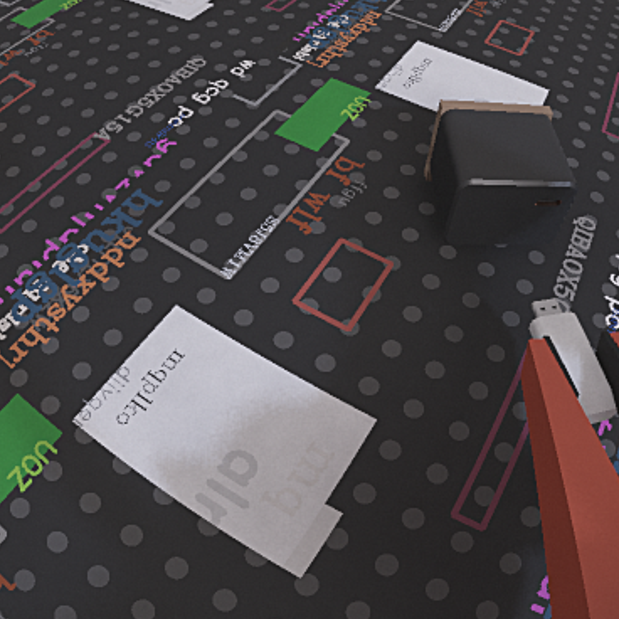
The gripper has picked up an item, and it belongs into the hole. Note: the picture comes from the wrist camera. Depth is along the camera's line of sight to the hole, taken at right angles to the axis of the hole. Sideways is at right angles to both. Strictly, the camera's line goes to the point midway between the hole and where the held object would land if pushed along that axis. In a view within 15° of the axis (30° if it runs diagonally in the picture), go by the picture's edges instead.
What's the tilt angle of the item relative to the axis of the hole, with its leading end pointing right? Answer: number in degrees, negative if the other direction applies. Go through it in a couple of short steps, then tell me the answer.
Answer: Leading end at (543, 302)
30 mm back along its center line: (581, 387)
If it were straight, that would be at (566, 397)
The difference has a component of 17.3 px right
At about 3.86 px/mm, that's 17.3 / 3.86 = 4.5 mm
Its back end leans asin(4.5 / 30) = 9° that way, so its leading end points left
Answer: -9
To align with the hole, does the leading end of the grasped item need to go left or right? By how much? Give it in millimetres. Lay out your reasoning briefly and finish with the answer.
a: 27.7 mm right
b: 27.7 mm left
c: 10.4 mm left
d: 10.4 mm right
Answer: Leading end at (543, 302), hole at (548, 203)
Gap along the axis ≈ 38.9 mm
Pushed straight in, it lands at (515, 202)
Its miss has a component of 31.3 px left
Scale that way ≈ 3.01 px/mm
Offset = 31.3 / 3.01 = 10.4 mm
Answer: d
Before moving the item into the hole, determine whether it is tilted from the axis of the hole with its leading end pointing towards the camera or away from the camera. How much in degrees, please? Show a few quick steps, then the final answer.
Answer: Leading end at (543, 302)
30 mm back along its center line: (581, 387)
If it were straight, that would be at (566, 397)
The difference has a component of 3.4 px towards the camera
At about 1.36 px/mm, that's 3.4 / 1.36 = 2.5 mm
Its back end leans asin(2.5 / 30) = 5° that way, so its leading end points away from the camera
Answer: 5° away
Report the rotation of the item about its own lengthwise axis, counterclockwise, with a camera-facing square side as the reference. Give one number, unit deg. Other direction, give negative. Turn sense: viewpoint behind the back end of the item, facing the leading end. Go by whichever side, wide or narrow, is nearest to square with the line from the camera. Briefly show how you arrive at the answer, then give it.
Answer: Across its leading end, its midline runs from (530, 304) to (556, 300)
Square to the camera, that would run from (530, 308) to (556, 295)
So it's rolled about 30° clockwise
Answer: -30
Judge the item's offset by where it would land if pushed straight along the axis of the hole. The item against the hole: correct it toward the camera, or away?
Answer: away
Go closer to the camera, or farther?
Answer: Farther.
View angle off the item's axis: 55°
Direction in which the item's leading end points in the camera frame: [-0.10, -0.59, 0.80]
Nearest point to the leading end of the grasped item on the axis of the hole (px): (580, 301)
